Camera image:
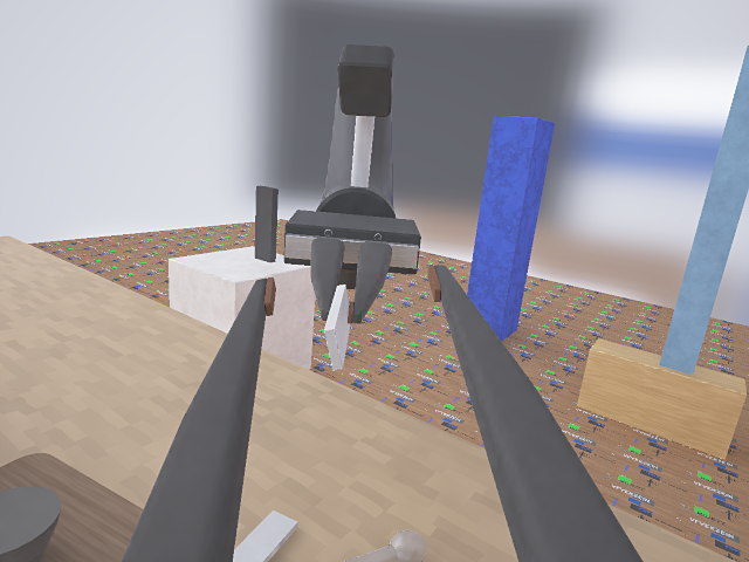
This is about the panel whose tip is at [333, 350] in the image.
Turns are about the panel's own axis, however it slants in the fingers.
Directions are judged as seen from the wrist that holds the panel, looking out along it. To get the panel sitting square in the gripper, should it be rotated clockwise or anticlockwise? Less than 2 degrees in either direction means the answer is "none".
Anticlockwise

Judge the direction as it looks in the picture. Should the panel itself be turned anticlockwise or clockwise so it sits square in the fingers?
Clockwise

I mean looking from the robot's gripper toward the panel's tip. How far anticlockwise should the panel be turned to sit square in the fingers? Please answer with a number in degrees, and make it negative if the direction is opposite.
15

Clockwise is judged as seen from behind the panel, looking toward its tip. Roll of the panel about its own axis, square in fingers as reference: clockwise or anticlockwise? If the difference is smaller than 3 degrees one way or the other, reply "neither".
Clockwise

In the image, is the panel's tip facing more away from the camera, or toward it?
Toward
